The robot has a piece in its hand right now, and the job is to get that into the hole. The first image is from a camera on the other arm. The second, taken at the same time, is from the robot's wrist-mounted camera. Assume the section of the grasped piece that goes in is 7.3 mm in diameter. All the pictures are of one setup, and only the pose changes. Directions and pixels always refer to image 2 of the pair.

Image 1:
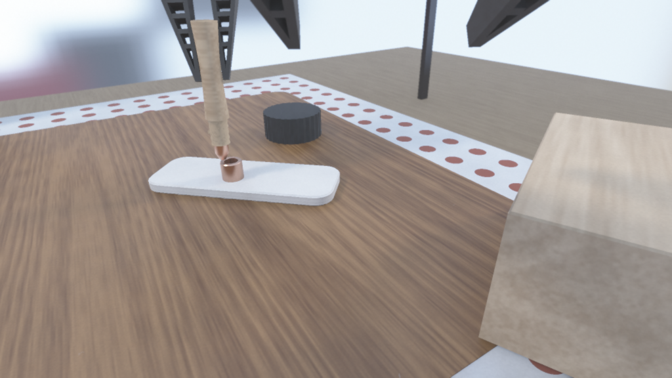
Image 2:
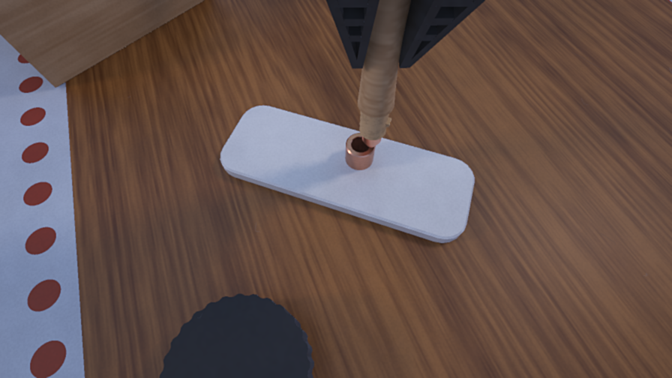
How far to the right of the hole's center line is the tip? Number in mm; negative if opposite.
4.0
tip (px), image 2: (371, 143)
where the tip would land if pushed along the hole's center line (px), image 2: (370, 145)

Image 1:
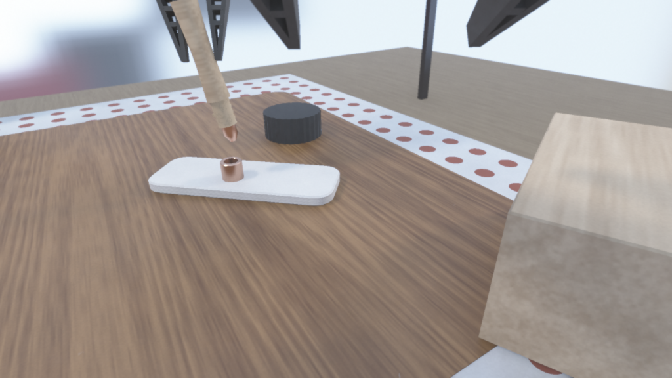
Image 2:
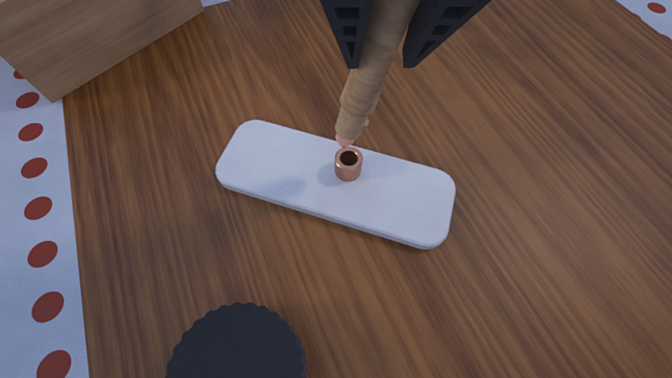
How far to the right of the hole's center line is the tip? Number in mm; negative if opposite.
-2.8
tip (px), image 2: (342, 143)
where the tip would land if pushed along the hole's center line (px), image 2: (342, 159)
